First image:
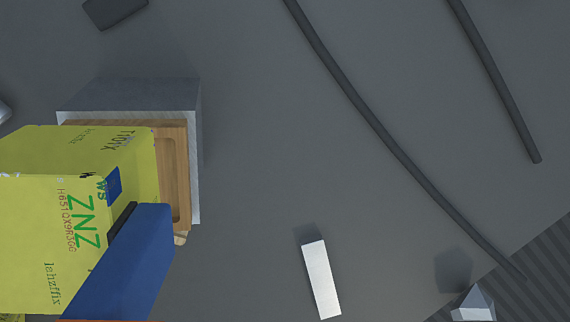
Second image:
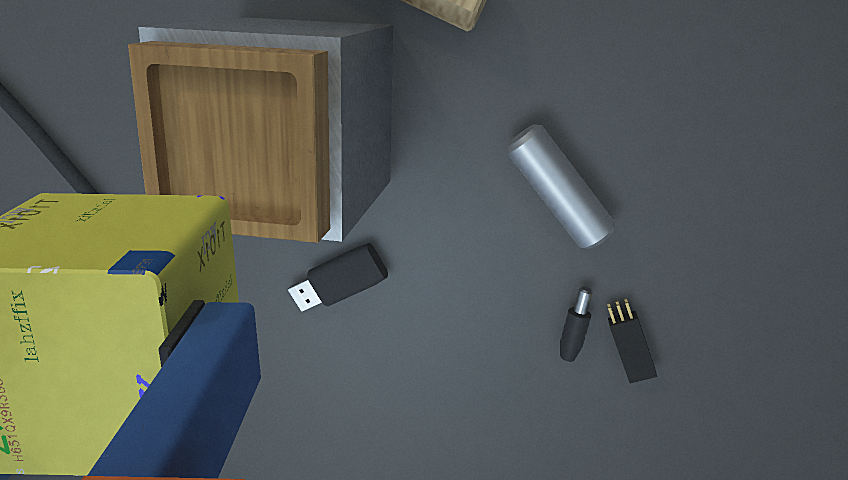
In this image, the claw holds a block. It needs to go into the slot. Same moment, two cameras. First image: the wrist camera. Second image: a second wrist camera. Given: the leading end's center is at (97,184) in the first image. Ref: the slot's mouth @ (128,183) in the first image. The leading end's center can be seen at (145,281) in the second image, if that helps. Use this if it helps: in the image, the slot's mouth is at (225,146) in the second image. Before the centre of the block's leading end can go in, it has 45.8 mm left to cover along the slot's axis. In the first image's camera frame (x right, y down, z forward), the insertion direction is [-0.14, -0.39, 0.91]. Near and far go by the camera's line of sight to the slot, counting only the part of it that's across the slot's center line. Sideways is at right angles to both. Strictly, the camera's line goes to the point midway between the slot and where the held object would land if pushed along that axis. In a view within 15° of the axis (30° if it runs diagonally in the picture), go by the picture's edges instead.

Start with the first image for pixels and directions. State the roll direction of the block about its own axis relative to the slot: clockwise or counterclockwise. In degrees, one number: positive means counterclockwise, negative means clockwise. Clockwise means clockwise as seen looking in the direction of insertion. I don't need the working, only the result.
1
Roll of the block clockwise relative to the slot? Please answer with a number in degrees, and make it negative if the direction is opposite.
-1
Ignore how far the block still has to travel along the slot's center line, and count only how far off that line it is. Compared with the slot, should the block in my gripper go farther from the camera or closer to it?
It should go farther from the camera.
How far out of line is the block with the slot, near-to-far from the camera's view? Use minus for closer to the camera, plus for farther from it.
-19.0 mm
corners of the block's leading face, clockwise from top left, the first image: (24,125), (151,127), (163,238), (48,236)
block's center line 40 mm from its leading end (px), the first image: (35,249)
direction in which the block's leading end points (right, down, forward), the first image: [0.02, -0.37, 0.93]
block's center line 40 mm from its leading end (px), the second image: (54,379)
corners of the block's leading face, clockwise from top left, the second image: (37,194), (226,197), (243,360), (73,357)
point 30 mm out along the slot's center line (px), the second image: (170,174)
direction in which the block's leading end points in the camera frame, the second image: [0.02, -0.37, 0.93]
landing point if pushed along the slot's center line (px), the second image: (231,218)
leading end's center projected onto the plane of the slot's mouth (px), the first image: (122,138)
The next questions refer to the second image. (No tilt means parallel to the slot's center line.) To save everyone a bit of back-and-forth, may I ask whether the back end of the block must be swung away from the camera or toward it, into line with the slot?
Away
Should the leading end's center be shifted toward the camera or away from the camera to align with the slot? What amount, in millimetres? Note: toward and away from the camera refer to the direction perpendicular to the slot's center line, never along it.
toward, 11.6 mm
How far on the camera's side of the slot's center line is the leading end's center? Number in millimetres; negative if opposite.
-11.6
